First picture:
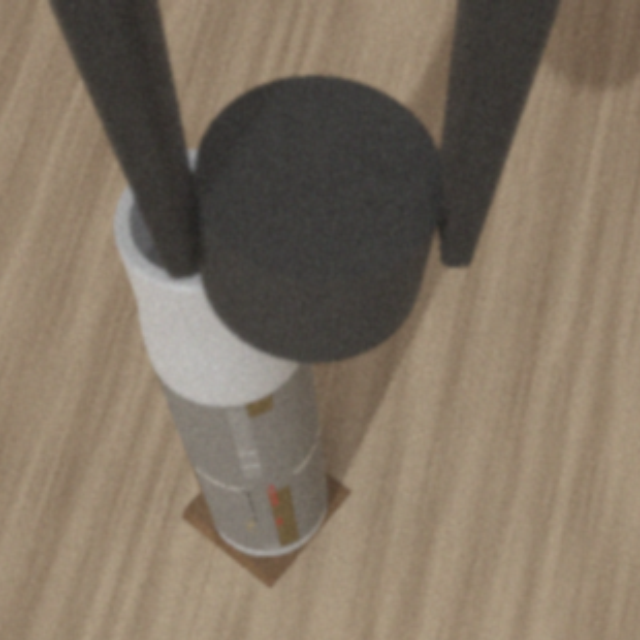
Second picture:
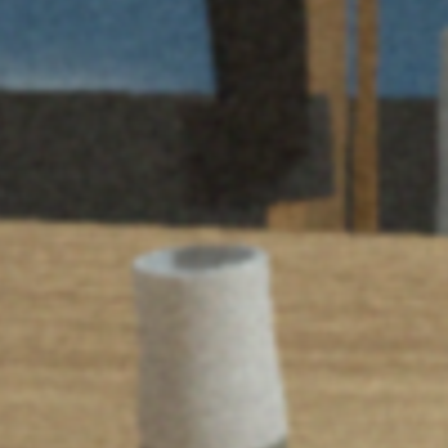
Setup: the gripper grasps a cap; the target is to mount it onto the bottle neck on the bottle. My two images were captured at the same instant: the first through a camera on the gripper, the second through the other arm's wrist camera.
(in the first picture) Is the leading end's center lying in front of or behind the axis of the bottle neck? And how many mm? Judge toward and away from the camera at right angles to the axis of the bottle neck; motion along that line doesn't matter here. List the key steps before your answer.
The first picture: leading end at (311, 266), bottle neck at (198, 215)
The second picture: leading end at (259, 200), bottle neck at (198, 257)
Let g be the gap along the axis, d the offset away from the first picture's camera, and s the offset to the right in the first picture
s ≈ 15.3 mm
In the first picture it looks -10.5 mm out along the axis: 0.59 g + 0.8 d - 0.06 s = -10.5
In the second picture it looks 10.9 mm out along the axis: 0.98 g - 0.05 d + 0.21 s = 10.9
Solving: g = 7.0 mm, d = -17.1 mm
Answer: In front, 17.1 mm
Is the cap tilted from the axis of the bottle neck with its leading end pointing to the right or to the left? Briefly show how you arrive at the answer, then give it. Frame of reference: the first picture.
Leading end at (311, 266)
20 mm back along its center line: (319, 180)
If it were straight, that would be at (302, 179)
The difference has a component of 17.0 px to the right
At about 7.77 px/mm, that's 17.0 / 7.77 = 2.2 mm
Its tail end leans asin(2.2 / 20) = 6° that way, so its leading end points to the left
Answer: Left
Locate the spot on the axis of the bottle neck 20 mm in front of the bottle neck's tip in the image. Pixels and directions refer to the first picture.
(177, 130)
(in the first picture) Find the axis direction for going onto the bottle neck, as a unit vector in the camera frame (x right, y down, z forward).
[0.05, 0.38, 0.92]
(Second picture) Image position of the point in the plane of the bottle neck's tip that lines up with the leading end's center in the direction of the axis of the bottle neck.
(262, 233)
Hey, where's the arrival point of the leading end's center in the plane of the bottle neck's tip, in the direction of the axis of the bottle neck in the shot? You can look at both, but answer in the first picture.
(313, 291)
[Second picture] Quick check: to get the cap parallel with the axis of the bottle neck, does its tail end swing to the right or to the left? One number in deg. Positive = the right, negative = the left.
0
